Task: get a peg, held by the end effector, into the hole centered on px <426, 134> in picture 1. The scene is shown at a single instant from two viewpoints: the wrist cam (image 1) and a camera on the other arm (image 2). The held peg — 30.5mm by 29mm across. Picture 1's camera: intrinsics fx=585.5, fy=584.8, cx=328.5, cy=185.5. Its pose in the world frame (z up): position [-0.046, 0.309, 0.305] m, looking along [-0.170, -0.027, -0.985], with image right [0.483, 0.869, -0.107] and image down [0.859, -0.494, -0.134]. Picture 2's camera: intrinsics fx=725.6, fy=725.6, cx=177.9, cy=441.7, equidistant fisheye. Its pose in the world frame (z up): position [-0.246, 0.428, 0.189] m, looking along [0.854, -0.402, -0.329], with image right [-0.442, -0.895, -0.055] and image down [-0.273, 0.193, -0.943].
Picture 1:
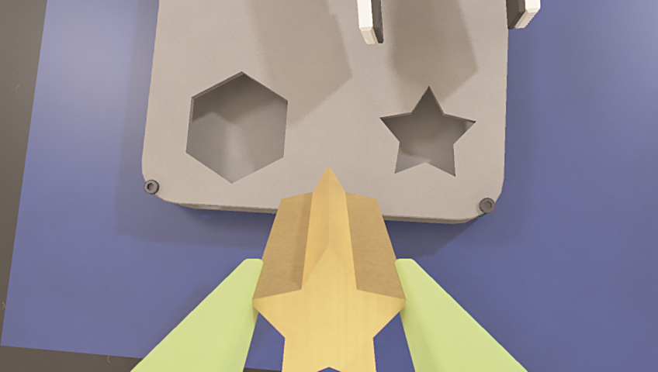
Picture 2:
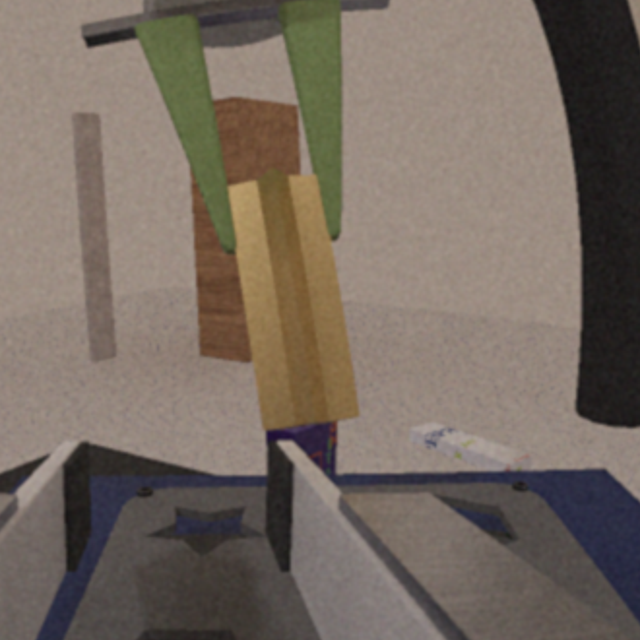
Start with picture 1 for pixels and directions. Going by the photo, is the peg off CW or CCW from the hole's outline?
It's off 3° CCW.

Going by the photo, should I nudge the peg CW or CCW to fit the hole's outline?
Nudge it 3° CW.

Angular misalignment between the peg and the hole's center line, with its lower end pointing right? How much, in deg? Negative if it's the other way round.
-6

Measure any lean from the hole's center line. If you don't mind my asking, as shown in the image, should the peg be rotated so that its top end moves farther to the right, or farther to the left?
Its top end should move 6° farther to the left.

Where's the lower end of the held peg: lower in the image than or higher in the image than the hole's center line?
lower

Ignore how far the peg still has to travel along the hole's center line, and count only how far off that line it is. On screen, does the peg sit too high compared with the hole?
No

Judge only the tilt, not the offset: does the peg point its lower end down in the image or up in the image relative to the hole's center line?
up
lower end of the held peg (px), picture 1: [329, 213]
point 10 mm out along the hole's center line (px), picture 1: [428, 128]
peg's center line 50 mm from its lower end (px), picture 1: [329, 269]
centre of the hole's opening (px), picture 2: [207, 527]
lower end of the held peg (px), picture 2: [310, 424]
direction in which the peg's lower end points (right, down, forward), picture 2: [0.13, 0.99, -0.03]
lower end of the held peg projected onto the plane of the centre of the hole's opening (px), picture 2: [310, 483]
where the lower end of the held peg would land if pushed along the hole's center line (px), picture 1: [334, 218]

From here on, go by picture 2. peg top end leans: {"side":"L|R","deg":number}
{"side":"L","deg":7}

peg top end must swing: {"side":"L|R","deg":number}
{"side":"R","deg":7}

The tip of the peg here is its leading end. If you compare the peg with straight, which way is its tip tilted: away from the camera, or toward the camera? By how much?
Toward the camera, 20 degrees

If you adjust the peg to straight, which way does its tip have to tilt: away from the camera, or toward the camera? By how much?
Away from the camera, 20 degrees
